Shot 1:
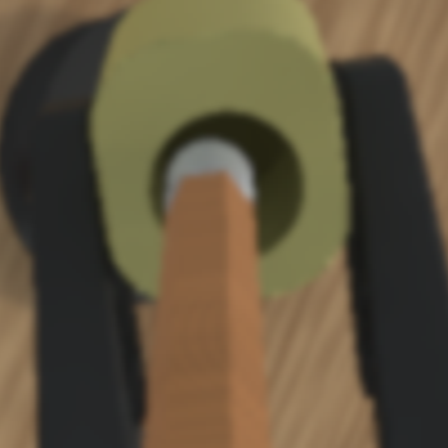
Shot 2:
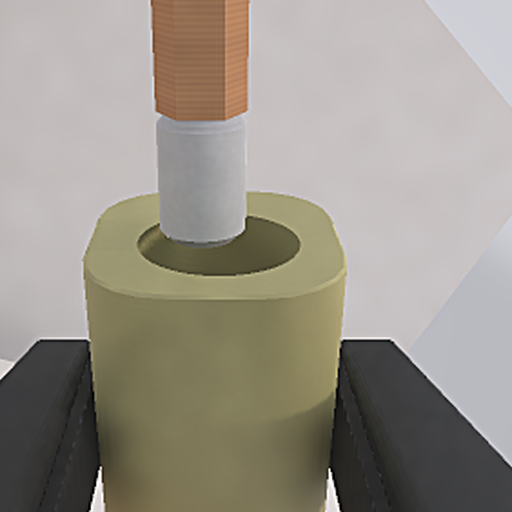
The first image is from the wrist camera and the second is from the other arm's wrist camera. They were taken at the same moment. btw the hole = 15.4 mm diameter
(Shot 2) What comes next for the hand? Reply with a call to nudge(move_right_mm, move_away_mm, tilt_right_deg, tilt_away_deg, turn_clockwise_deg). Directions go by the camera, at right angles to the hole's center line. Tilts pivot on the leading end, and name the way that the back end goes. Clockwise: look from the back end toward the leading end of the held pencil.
nudge(1.5, -1.2, 0, 0, 0)
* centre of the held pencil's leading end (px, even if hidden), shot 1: (209, 180)
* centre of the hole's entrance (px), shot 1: (226, 189)
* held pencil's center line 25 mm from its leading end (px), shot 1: (208, 249)
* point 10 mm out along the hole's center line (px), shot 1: (227, 215)
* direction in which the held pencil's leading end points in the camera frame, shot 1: [0.06, -0.43, 0.90]
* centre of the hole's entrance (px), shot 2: (218, 241)
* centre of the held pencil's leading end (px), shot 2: (202, 235)
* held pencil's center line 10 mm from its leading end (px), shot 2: (201, 131)
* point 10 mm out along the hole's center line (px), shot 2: (219, 136)
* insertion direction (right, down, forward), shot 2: [0.00, 0.88, 0.47]
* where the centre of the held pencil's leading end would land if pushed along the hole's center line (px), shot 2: (202, 237)
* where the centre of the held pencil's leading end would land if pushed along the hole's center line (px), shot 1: (209, 179)
